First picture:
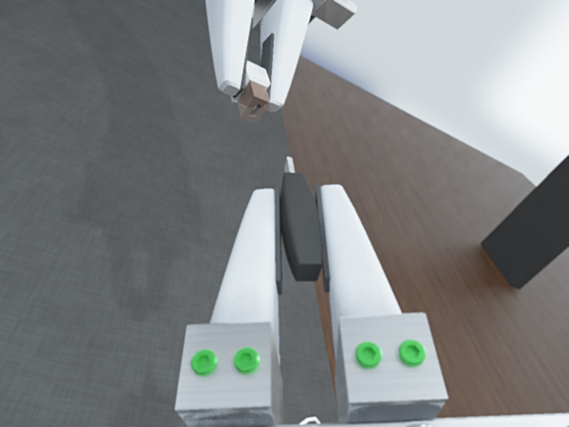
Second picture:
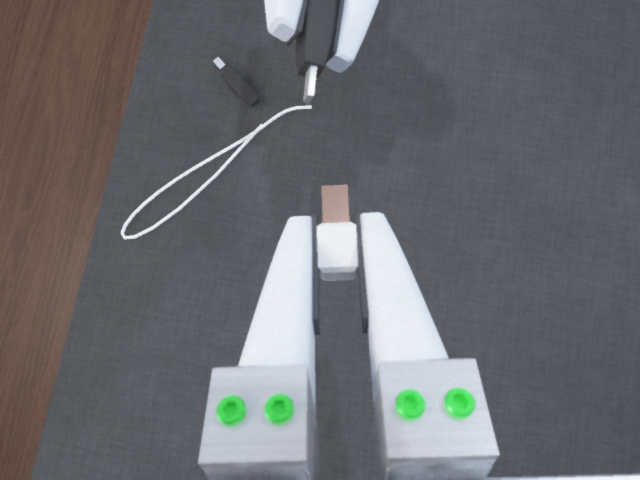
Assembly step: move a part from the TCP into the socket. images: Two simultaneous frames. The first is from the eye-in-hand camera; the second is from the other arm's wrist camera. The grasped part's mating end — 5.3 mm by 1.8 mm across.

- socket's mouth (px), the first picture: (255, 110)
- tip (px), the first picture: (288, 162)
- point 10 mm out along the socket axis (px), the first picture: (259, 126)
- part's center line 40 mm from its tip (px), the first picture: (305, 254)
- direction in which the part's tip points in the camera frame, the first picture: [-0.11, -0.71, 0.70]
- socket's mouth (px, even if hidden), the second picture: (334, 192)
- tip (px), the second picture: (308, 99)
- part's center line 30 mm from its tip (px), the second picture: (316, 14)
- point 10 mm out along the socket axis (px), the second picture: (333, 159)
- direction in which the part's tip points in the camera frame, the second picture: [-0.08, 0.96, -0.26]
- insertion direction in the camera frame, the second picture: [0.03, 0.96, -0.27]
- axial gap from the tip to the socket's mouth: 29 mm
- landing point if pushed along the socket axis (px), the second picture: (311, 191)
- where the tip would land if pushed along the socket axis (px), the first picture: (272, 112)
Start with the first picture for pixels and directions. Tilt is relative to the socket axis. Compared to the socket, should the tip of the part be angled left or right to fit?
Left.
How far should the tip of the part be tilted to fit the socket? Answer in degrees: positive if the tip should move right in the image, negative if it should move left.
-5°
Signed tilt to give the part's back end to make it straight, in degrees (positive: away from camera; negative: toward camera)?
+5°
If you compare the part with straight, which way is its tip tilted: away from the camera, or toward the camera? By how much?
Away from the camera, 5 degrees
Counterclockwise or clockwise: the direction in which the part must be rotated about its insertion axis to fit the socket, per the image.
clockwise
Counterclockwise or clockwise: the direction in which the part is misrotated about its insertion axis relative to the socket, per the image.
counterclockwise
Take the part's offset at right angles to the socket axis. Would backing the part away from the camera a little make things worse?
Yes
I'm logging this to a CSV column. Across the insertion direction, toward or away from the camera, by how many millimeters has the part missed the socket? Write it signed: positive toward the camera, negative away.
-3
